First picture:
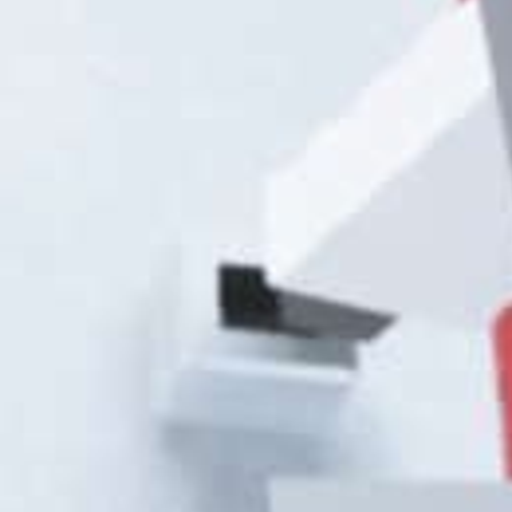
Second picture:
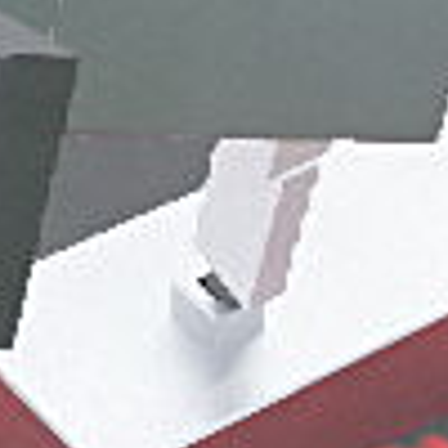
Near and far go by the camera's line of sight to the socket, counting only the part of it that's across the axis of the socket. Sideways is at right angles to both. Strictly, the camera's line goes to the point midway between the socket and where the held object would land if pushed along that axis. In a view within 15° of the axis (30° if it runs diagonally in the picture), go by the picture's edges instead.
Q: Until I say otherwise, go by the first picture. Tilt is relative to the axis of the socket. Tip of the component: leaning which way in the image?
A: Left
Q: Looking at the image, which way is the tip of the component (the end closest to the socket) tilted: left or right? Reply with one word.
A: left
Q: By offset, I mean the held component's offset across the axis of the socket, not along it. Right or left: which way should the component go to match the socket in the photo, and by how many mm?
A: Left, 2.3 mm
